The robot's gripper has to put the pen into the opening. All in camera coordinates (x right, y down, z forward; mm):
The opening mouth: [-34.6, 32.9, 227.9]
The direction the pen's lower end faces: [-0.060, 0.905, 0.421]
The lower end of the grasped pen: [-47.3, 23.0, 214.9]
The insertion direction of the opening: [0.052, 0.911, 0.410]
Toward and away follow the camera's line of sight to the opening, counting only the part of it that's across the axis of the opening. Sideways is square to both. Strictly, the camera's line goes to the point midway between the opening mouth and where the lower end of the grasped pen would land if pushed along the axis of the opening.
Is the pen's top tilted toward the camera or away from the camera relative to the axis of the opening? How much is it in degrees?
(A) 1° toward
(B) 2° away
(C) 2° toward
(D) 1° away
C
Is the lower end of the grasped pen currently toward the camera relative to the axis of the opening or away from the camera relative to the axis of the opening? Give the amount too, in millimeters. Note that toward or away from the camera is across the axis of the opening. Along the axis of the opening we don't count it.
5 mm toward
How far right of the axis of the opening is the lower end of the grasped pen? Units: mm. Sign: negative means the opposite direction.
-13
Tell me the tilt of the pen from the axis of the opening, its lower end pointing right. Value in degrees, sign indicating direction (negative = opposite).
-6
